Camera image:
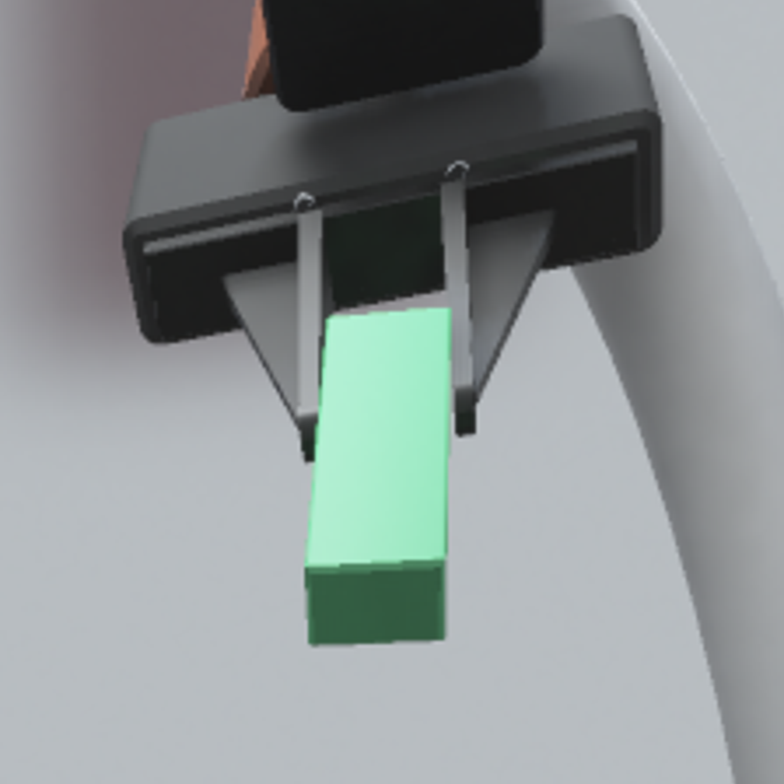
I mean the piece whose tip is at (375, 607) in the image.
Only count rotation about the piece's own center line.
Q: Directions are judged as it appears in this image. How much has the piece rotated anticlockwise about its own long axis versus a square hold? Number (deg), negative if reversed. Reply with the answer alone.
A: -5

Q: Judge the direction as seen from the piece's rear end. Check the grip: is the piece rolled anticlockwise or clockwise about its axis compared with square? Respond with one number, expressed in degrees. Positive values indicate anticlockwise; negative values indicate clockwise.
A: 5
